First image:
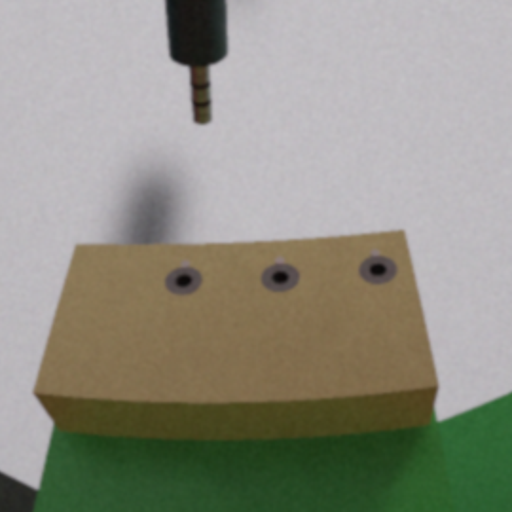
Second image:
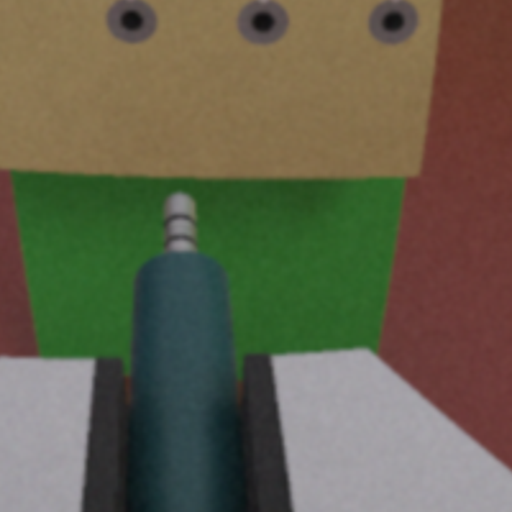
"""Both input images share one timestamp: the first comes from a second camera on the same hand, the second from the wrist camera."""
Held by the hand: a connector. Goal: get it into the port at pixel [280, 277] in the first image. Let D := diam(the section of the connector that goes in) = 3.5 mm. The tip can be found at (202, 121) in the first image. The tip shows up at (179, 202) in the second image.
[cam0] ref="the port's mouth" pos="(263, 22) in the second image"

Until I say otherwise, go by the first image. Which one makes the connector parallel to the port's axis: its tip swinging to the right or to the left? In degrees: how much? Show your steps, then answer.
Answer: Tip at (202, 121)
20 mm back along its center line: (196, 18)
If it were straight, that would be at (186, 19)
The difference has a component of 10.2 px to the right
At about 6.33 px/mm, that's 10.2 / 6.33 = 1.6 mm
Its rear end leans asin(1.6 / 20) = 5° that way, so its tip points to the left
So: right, 5°
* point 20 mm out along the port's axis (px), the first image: (273, 214)
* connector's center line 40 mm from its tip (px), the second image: (186, 496)
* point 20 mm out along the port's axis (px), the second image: (265, 85)
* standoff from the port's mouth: 45.0 mm
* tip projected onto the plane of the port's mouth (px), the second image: (198, 28)
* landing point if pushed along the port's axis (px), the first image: (232, 284)
